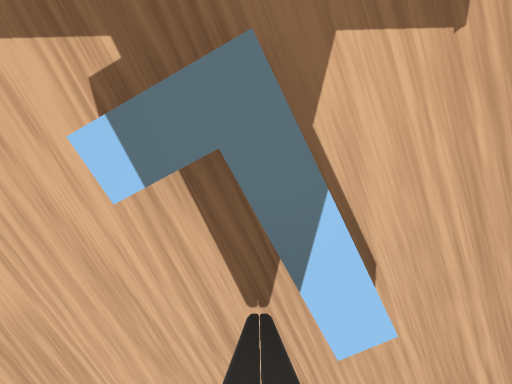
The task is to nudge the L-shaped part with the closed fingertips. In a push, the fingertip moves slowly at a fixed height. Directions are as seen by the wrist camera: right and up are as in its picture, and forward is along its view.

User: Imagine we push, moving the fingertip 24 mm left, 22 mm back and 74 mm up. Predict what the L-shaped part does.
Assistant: It slides, and turns clockwise by about 25° (seen from above).

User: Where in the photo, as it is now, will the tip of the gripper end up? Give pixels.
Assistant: [160, 48]
